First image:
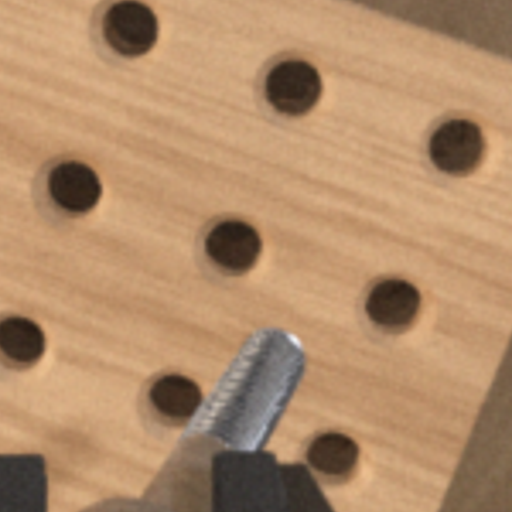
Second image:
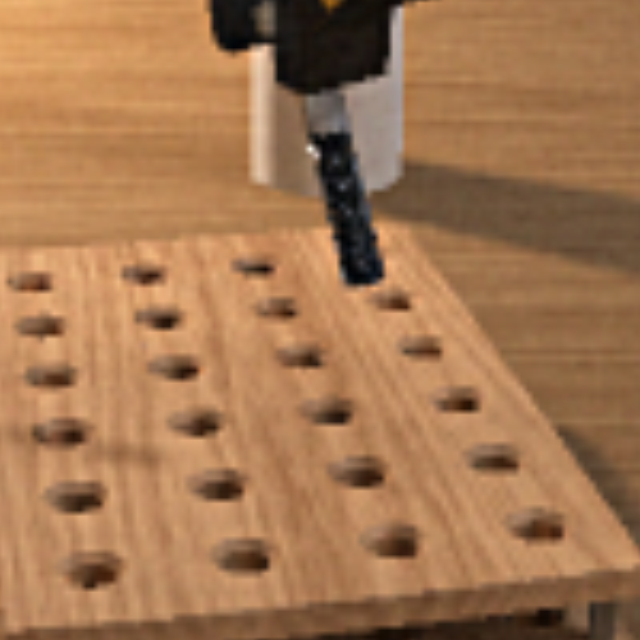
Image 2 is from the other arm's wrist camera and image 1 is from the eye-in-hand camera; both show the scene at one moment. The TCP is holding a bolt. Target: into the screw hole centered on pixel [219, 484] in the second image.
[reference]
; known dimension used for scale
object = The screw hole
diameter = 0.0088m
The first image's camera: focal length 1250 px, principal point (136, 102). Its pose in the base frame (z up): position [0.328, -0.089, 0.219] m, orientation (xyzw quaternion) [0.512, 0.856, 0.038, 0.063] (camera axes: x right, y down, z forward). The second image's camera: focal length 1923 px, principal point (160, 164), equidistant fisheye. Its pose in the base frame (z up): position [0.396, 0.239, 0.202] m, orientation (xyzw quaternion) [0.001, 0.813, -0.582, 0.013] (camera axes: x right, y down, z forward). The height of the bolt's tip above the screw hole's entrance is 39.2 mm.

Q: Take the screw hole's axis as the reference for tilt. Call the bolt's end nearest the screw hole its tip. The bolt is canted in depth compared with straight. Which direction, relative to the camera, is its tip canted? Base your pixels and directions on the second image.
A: Toward the camera
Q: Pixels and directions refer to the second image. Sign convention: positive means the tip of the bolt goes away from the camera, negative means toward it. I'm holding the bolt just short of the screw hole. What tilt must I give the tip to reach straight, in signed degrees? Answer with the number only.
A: 11.2
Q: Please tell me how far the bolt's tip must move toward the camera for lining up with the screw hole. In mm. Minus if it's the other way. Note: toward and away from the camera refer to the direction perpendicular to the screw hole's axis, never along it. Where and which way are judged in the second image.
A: -0.3
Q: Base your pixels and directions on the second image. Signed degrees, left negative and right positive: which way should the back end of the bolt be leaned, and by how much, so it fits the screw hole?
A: +13.4°
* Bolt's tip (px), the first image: (274, 357)
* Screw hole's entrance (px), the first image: (175, 405)
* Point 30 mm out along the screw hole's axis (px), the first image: (166, 492)
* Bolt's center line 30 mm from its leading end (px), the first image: (196, 486)
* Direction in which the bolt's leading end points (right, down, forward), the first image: [0.35, -0.22, 0.91]
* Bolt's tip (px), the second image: (365, 283)
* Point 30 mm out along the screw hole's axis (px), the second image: (217, 331)
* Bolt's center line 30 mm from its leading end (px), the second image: (324, 113)
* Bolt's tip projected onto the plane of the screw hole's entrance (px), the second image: (360, 485)
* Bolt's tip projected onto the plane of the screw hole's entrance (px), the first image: (264, 269)
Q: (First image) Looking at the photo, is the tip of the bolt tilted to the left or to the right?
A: To the right.
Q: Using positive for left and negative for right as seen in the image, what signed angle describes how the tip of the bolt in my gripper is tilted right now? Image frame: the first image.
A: -16.3°
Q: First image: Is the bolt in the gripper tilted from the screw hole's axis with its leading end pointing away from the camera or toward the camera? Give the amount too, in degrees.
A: Toward, 6.2 deg
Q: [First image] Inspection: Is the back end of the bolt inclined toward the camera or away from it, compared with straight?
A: The back end is inclined 6.2° away from the camera.
